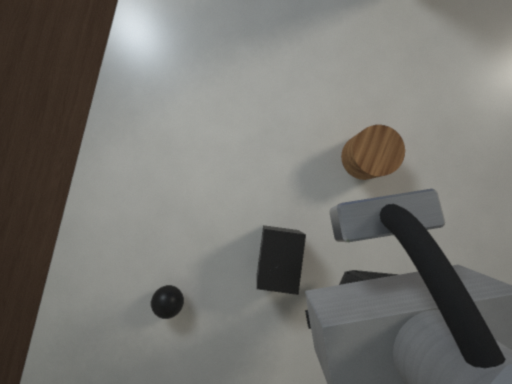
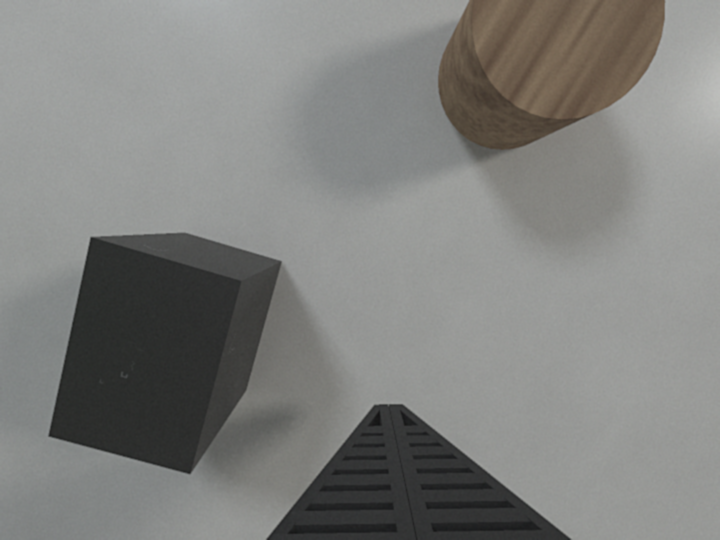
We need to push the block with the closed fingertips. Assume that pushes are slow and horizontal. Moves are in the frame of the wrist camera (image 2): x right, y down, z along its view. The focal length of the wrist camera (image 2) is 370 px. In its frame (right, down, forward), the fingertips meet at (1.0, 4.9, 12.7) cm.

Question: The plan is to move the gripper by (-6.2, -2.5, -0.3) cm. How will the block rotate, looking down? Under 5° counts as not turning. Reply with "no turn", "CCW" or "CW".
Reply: no turn
